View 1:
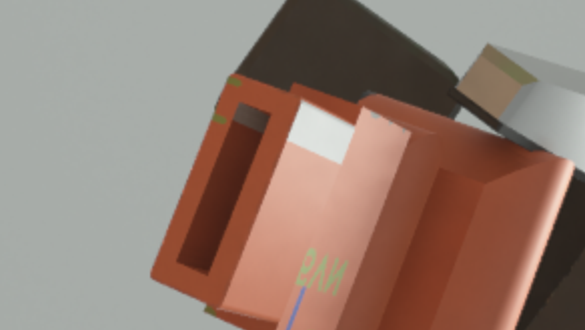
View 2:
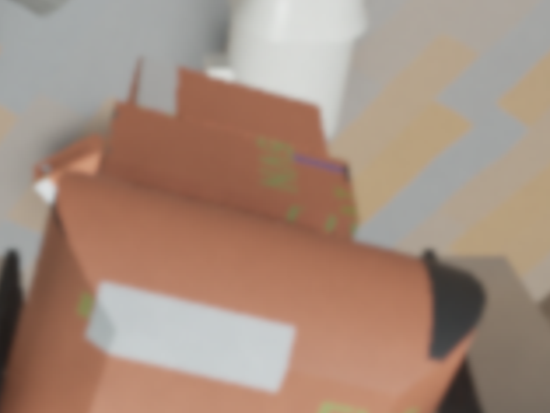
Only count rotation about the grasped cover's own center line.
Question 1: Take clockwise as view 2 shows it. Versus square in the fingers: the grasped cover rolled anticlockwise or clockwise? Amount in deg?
17° clockwise
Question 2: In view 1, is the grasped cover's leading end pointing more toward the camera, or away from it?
Toward
